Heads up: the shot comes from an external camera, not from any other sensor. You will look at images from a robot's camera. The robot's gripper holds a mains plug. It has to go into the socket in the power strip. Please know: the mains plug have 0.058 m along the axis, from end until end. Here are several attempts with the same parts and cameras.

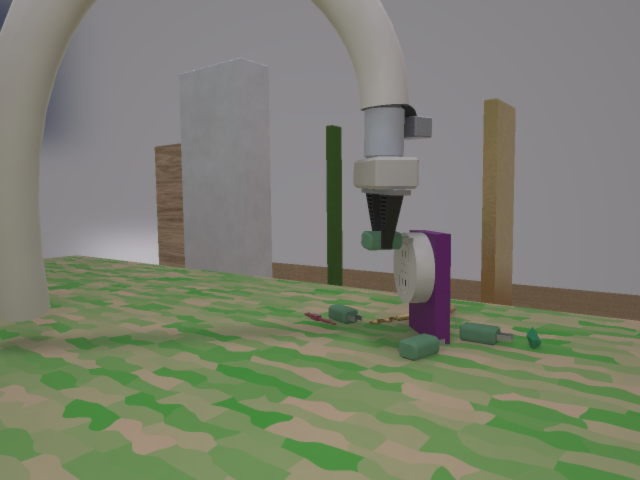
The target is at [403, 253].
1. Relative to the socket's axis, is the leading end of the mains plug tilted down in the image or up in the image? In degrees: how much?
0°

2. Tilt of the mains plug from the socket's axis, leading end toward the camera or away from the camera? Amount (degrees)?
Away, 11°

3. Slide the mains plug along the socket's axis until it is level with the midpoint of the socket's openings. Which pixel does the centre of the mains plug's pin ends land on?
[411, 239]

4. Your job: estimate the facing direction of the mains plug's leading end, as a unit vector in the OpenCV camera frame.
[0.94, -0.02, 0.34]

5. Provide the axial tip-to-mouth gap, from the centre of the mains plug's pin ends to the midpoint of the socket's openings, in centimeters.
0.15 cm

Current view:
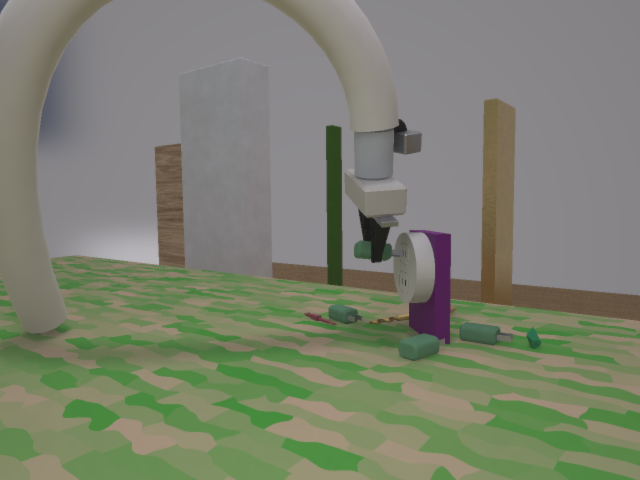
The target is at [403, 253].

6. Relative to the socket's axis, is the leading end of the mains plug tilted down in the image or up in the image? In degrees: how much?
Down, 7°

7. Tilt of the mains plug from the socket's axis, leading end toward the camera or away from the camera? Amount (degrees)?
Away, 1°

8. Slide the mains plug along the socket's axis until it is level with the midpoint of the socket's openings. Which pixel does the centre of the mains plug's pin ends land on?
[404, 253]

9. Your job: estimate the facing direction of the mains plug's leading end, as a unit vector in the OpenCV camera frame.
[0.98, 0.10, 0.17]

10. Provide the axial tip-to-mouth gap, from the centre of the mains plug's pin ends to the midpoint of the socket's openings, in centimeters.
0.27 cm

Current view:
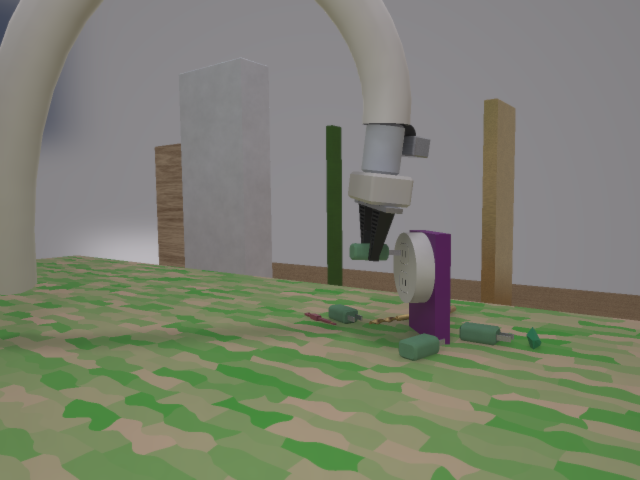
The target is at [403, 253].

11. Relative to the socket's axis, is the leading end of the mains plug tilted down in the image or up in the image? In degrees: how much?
Down, 3°

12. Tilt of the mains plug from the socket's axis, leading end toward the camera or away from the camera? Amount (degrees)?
Away, 3°

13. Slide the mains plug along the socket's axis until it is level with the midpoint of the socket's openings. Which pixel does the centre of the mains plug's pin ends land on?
[407, 252]

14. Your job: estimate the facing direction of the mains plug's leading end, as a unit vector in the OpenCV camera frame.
[0.98, 0.03, 0.20]

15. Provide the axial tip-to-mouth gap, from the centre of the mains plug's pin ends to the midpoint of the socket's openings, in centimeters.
1.10 cm

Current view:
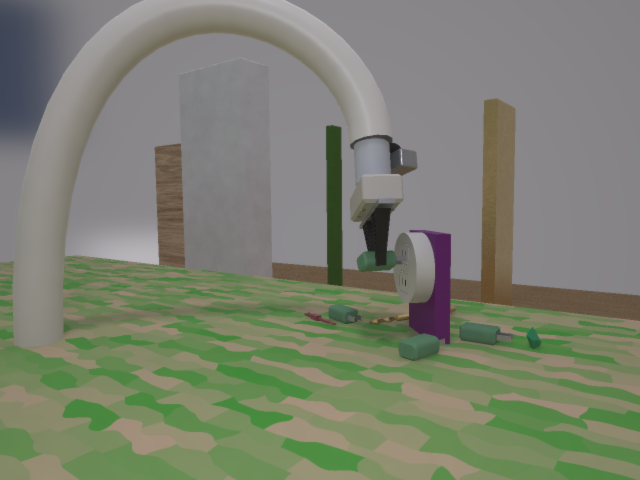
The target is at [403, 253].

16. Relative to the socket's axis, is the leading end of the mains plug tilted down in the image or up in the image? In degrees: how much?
Up, 1°

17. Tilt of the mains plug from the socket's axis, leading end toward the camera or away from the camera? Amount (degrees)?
Away, 11°

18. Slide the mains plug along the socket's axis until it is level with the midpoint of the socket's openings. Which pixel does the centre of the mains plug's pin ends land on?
[406, 259]

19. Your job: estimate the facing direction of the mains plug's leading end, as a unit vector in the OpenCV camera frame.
[0.94, -0.03, 0.34]

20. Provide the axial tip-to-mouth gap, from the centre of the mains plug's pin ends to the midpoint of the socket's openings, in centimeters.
0.25 cm

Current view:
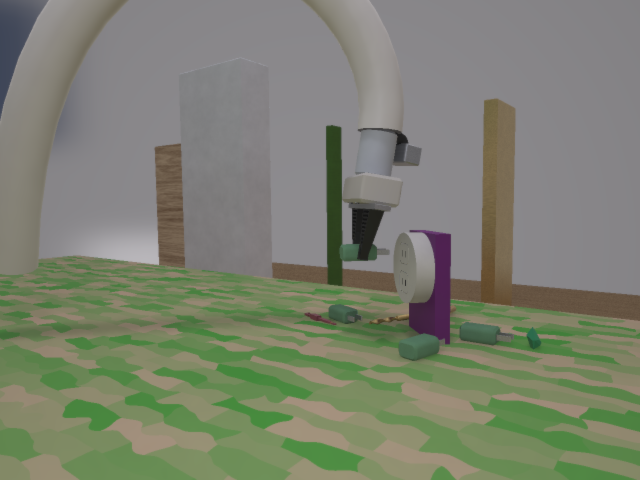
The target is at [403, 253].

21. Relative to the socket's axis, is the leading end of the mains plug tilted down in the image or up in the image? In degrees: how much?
0°

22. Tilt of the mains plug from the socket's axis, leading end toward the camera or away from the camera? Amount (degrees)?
0°

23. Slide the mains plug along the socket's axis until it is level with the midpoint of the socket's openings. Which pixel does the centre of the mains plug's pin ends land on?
[402, 251]

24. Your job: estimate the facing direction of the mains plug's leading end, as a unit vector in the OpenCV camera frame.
[0.99, -0.02, 0.16]

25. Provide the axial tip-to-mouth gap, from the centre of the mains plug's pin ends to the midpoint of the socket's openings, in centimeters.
1.92 cm

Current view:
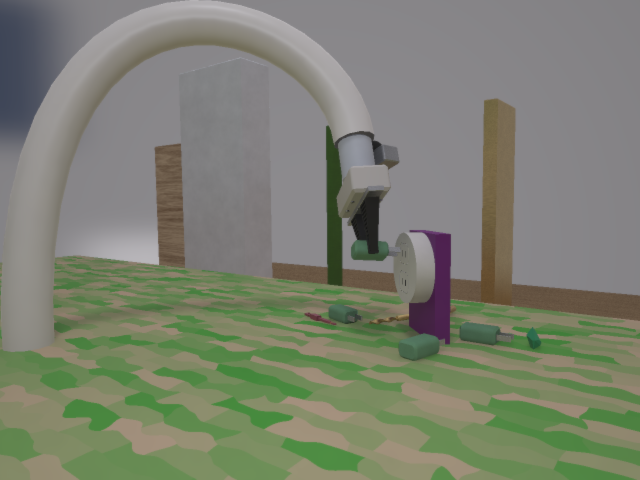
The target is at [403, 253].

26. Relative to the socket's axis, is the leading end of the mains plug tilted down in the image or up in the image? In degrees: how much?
Down, 4°

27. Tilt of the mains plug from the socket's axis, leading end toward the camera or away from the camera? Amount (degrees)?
Away, 1°

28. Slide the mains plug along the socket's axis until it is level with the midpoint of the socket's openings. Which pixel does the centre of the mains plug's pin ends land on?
[402, 251]

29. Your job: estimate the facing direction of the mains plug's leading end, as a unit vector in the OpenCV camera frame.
[0.99, 0.04, 0.17]

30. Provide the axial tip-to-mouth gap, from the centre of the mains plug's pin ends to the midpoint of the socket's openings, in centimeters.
0.51 cm

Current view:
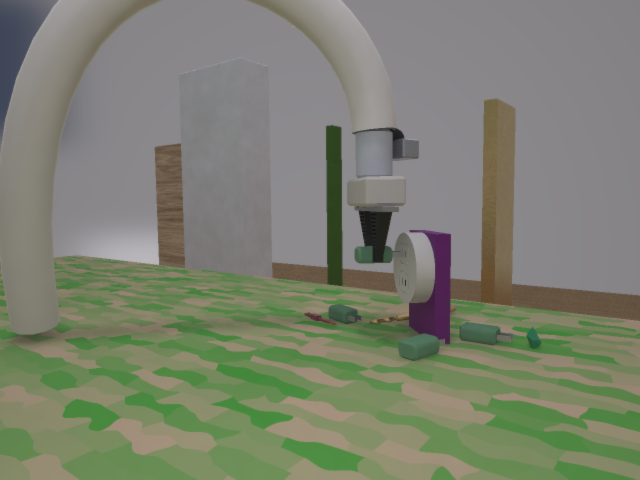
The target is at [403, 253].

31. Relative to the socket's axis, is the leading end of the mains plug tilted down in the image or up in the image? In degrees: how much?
0°

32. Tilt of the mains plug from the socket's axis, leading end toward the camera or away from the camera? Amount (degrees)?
0°

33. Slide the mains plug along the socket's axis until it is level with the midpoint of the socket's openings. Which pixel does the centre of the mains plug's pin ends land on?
[403, 253]

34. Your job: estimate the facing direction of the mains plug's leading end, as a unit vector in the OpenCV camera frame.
[0.99, -0.02, 0.16]

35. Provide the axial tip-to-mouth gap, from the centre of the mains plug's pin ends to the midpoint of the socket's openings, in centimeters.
0.16 cm

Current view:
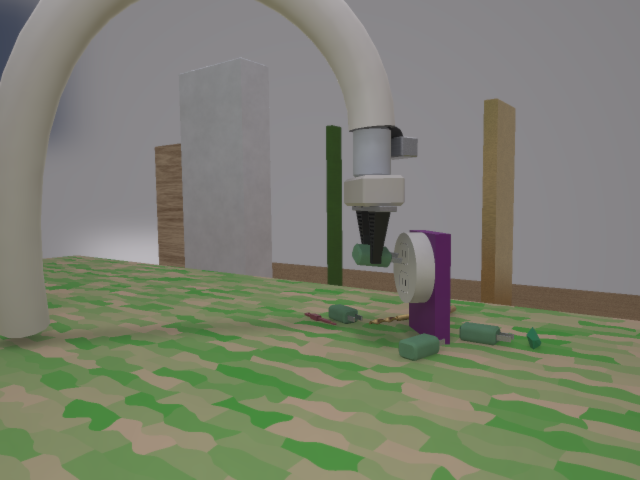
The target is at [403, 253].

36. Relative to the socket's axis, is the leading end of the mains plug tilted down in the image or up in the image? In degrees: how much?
Down, 6°

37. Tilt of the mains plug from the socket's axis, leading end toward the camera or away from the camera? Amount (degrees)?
Away, 9°

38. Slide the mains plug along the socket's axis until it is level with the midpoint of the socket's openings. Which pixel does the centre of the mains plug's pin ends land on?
[406, 258]

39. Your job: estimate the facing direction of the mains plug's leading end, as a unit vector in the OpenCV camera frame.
[0.95, 0.09, 0.30]

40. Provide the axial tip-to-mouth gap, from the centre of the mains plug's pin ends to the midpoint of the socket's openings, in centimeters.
0.81 cm
